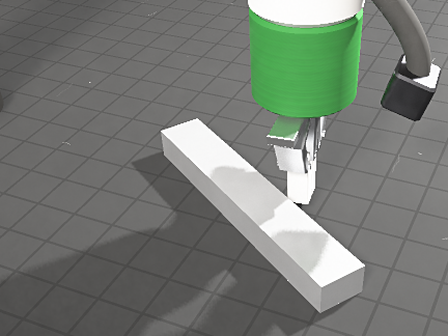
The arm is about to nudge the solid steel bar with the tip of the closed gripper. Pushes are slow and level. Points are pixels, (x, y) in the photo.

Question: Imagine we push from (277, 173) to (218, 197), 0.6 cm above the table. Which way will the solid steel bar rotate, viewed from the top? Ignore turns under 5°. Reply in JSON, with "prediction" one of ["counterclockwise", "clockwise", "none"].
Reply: {"prediction": "counterclockwise"}
